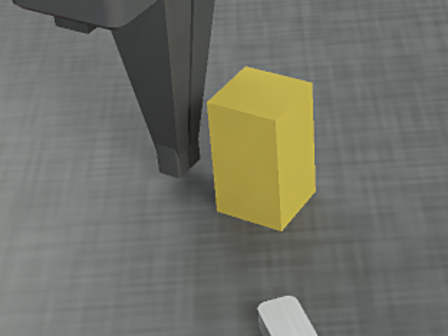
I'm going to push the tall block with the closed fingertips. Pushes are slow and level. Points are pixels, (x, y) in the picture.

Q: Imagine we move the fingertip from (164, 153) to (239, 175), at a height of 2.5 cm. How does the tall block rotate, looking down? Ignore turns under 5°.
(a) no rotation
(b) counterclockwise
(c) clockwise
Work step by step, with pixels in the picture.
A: In the picture, it goes mostly right.
The center of mass is at (263, 148). Projected to the push's height, it's at (264, 157).
The push's line passes below the center of mass.
Pushing right, below the center of mass, turns it counterclockwise.
Answer: b
